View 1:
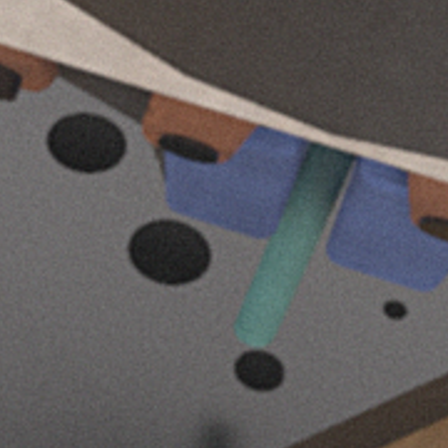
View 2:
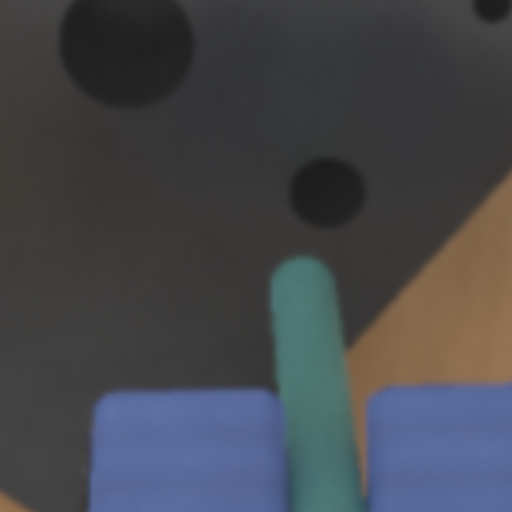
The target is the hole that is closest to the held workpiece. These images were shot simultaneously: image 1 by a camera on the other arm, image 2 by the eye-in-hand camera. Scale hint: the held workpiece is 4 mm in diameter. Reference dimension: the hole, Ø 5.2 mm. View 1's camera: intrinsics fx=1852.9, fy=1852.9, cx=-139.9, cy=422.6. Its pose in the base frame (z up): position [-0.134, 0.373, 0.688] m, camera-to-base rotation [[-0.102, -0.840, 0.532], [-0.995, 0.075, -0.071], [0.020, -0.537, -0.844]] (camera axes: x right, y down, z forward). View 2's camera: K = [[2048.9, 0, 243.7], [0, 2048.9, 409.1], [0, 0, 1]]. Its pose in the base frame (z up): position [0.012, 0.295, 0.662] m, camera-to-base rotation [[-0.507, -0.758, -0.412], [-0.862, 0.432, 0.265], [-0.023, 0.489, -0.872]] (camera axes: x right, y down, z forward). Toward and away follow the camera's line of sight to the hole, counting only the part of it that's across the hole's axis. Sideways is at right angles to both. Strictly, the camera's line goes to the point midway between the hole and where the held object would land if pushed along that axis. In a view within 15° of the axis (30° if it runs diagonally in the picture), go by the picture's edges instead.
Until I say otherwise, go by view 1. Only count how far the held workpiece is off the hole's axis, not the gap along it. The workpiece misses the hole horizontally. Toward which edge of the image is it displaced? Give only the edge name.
left
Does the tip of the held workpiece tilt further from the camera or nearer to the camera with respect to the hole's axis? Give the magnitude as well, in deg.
0°
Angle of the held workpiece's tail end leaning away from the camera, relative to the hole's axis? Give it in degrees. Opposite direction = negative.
0
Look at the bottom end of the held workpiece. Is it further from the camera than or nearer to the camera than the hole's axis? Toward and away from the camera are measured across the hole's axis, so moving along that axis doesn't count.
Nearer
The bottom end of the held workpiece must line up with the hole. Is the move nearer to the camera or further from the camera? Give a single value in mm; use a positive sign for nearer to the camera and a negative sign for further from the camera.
-2.4
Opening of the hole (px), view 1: [259, 370]
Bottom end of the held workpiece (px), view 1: [254, 329]
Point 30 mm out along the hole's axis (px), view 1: [329, 174]
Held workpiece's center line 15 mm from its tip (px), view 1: [296, 233]
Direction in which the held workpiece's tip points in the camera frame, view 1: [-0.06, 0.52, 0.85]
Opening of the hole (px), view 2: [327, 193]
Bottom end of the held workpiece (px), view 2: [302, 287]
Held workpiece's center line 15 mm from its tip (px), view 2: [315, 401]
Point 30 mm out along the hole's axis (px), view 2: [334, 415]
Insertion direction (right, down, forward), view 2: [0.02, -0.49, 0.87]
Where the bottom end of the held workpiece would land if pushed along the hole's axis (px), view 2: [302, 226]
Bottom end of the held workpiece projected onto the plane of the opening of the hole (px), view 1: [236, 383]
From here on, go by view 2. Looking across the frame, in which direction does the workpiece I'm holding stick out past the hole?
To the left.
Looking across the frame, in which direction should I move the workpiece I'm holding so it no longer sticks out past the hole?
To the right.
